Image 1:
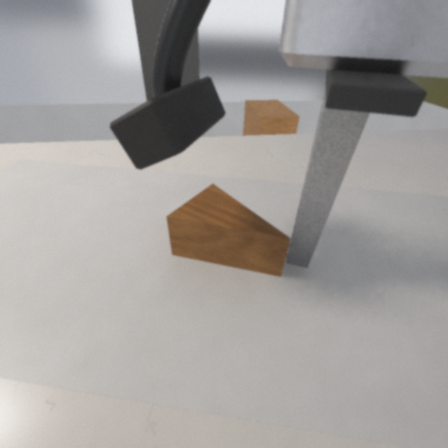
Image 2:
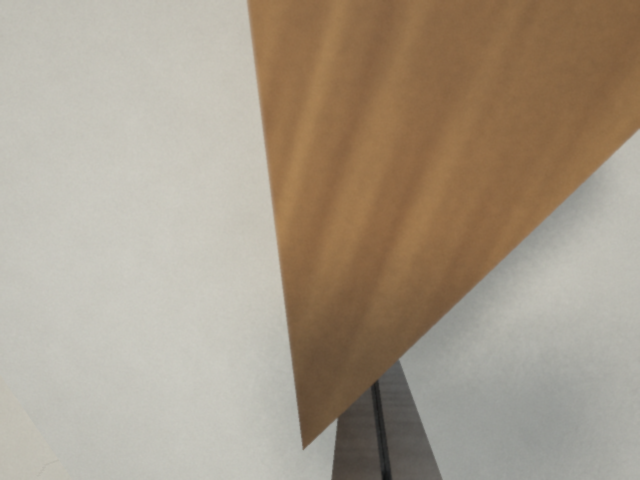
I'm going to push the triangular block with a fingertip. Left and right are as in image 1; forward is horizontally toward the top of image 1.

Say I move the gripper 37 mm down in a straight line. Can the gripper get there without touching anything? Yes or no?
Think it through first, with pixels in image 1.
Path of the gripper's tip: [296, 261] to [287, 294]
Height above the table: 5 mm to -32 mm
After 6 mm, a finger hits the table at [285, 264].
Answer: No
